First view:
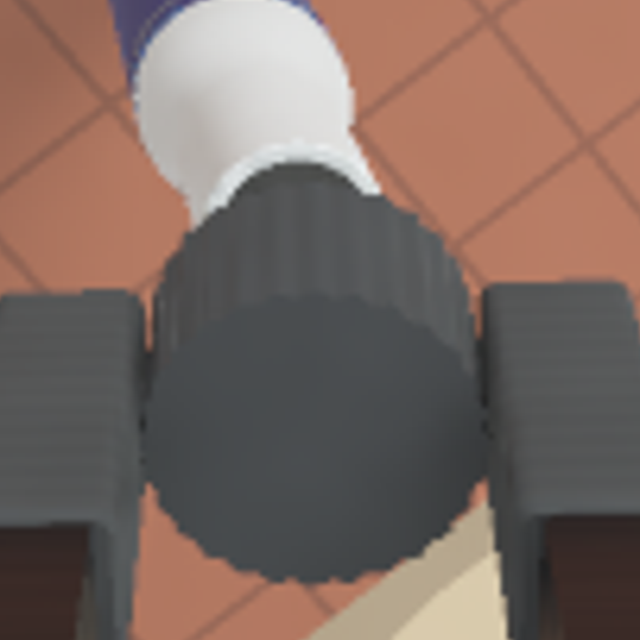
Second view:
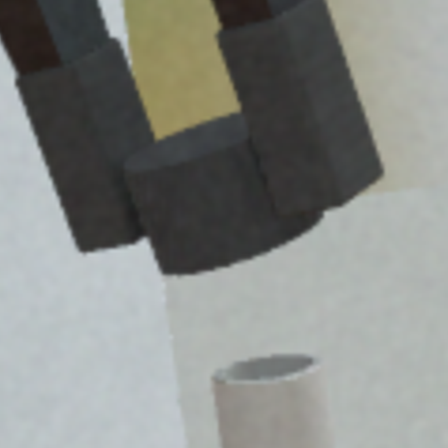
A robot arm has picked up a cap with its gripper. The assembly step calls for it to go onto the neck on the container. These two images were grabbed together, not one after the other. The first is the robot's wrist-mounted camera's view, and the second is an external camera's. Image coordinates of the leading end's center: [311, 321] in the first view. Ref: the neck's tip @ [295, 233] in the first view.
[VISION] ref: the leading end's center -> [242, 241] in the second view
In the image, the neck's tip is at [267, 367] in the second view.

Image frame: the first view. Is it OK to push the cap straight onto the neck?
Not yet. Tilt the cap's tail end 10° right and 6° to the near side, pivoting on its leading end. Move the cap 1 mm right. Then slide it straight on.
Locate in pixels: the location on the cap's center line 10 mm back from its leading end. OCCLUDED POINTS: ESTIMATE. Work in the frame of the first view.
[313, 411]
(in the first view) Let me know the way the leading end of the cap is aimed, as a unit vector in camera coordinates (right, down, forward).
[0.00, -0.36, 0.93]
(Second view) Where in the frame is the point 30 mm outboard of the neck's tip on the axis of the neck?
[233, 120]
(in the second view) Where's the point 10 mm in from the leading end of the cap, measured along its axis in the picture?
[214, 163]
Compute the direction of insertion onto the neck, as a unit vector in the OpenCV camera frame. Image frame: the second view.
[0.12, 0.97, 0.21]
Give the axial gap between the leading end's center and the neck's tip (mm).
15 mm
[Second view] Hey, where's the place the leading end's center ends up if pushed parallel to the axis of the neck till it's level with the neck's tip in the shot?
[259, 367]
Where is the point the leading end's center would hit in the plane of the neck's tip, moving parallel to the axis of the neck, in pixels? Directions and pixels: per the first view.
[279, 235]
